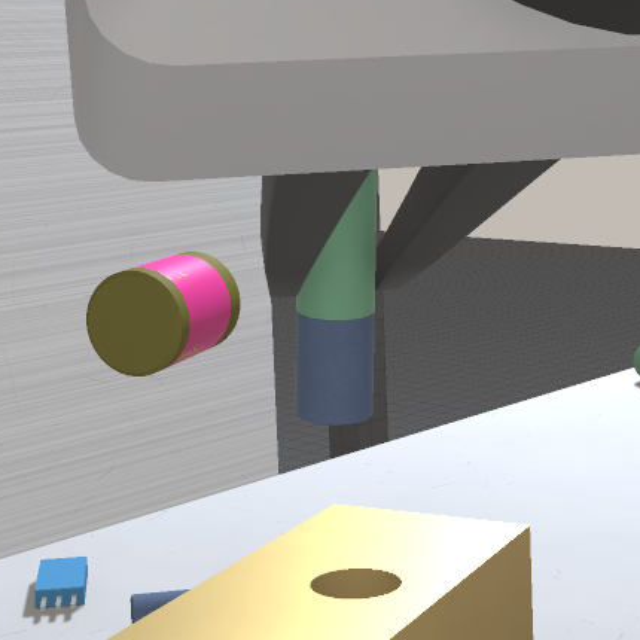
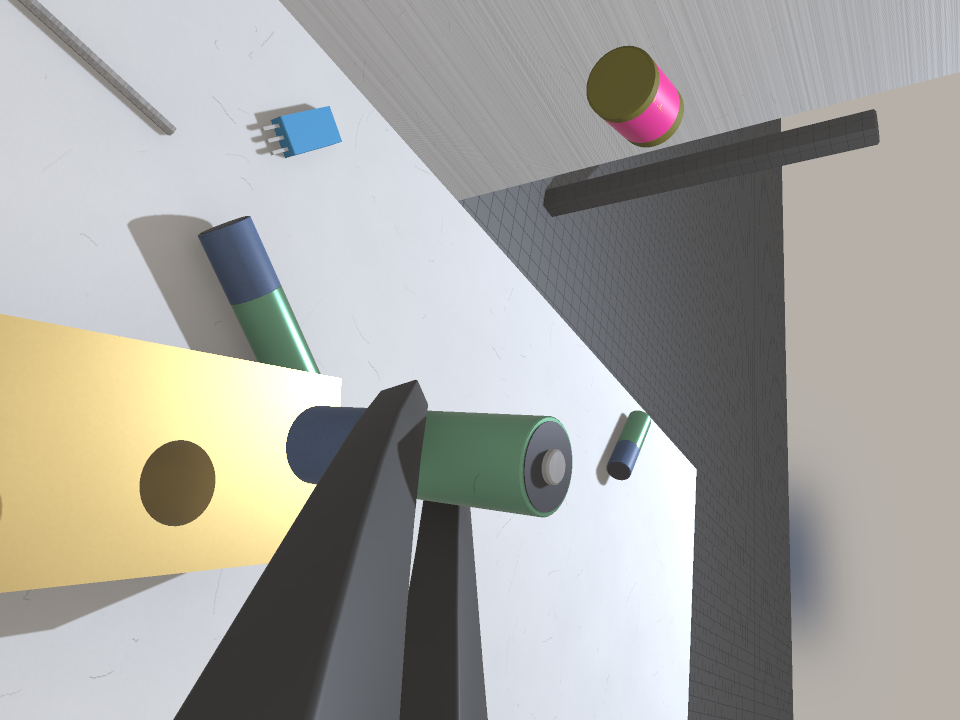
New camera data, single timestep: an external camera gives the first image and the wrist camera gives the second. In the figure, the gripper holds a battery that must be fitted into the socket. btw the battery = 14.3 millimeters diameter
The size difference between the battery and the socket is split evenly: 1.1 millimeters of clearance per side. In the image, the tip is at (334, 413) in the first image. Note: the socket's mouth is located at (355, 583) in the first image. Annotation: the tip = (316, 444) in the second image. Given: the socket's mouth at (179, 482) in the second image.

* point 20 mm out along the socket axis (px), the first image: (351, 474)
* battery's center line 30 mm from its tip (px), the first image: (336, 255)
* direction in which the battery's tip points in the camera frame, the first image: [-0.01, 0.98, 0.19]
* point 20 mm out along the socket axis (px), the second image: (247, 482)
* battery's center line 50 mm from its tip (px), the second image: (549, 466)
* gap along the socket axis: 28.8 mm
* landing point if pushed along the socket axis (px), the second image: (215, 448)
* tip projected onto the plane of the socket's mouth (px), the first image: (340, 565)

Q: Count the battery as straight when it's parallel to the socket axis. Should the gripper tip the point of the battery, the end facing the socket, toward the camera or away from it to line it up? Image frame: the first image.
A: Toward the camera

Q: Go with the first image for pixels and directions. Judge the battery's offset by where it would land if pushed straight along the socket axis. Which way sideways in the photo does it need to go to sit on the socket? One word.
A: right

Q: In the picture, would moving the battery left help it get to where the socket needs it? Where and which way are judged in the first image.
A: No

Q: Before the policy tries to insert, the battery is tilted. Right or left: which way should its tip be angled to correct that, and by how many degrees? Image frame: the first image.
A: Right, 3 degrees

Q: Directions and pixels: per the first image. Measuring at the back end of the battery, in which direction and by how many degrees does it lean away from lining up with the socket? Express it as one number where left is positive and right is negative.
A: -3°

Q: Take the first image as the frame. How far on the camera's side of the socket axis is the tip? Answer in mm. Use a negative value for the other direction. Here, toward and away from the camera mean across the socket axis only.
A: -10.1

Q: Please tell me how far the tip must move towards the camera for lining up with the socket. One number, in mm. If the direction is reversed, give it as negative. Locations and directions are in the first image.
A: +10.1
